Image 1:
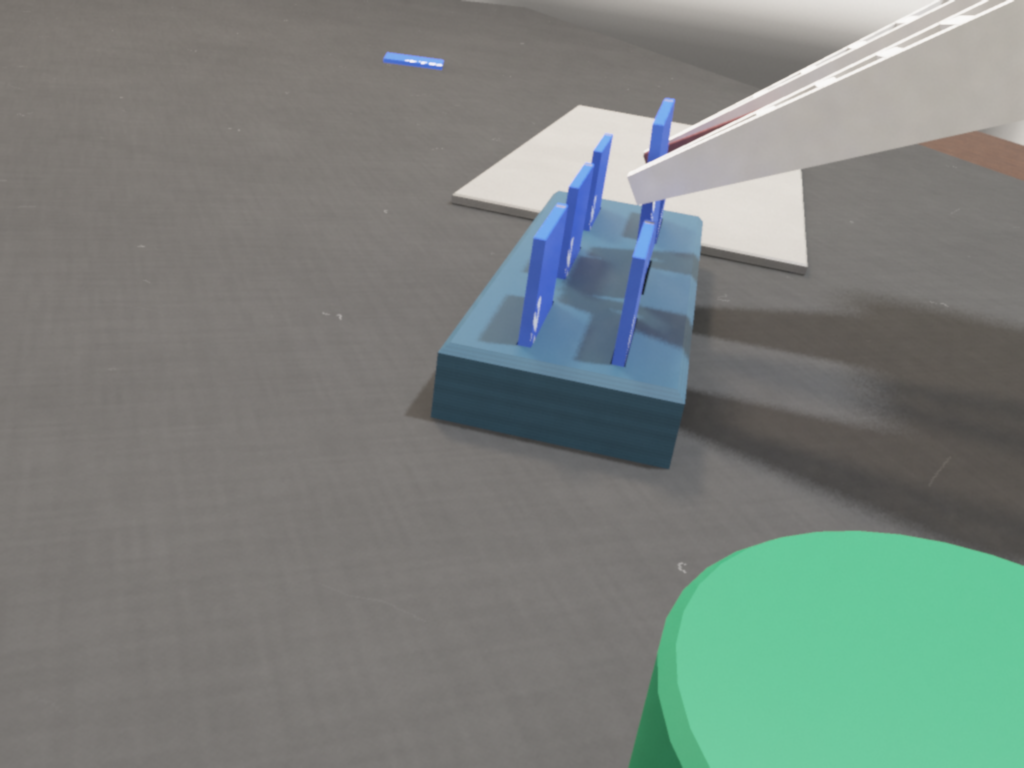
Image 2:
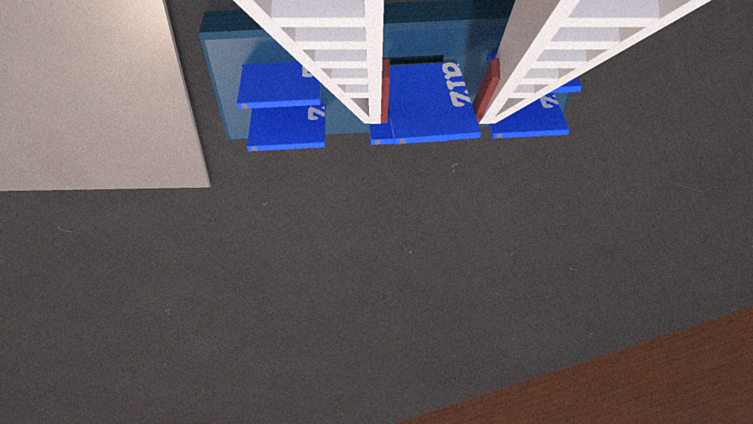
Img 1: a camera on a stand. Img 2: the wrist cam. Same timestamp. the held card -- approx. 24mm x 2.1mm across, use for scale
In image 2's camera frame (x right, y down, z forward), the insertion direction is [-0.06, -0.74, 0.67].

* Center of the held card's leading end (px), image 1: [643, 264]
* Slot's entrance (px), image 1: [642, 275]
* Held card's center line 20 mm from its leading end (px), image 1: [656, 171]
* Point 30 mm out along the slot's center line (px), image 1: [670, 136]
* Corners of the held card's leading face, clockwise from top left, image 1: [644, 245], [654, 246], [641, 286], [631, 284]
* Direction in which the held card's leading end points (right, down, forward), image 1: [-0.06, 0.88, 0.47]
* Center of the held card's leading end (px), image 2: [419, 67]
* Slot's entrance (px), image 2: [404, 60]
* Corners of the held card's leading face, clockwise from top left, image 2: [380, 66], [457, 61], [456, 67], [380, 72]
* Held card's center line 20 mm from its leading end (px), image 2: [430, 109]
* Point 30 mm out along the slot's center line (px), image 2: [414, 121]
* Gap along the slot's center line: 3.8 mm
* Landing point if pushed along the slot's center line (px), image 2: [417, 60]
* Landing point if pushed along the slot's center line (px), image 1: [639, 281]
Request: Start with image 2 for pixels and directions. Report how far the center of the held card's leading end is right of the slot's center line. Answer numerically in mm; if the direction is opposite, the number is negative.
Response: 4.1
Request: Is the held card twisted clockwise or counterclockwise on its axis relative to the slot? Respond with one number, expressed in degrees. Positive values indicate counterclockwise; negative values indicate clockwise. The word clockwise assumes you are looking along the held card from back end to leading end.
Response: -1
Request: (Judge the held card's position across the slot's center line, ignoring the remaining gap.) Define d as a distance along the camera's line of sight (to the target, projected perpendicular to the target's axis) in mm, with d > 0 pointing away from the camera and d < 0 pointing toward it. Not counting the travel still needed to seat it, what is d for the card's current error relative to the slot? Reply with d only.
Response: 0.8
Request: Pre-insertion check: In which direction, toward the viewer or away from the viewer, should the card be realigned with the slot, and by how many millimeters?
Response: Toward the viewer, 0.8 mm
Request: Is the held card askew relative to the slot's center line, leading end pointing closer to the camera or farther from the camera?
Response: Closer
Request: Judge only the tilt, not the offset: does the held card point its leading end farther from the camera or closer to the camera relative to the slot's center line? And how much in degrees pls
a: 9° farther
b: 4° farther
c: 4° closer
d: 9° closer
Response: c
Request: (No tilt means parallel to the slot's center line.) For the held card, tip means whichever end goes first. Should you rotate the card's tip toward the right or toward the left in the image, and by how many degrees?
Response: Toward the right, 3°
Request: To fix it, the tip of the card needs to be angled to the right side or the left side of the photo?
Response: It needs to be angled to the right side.
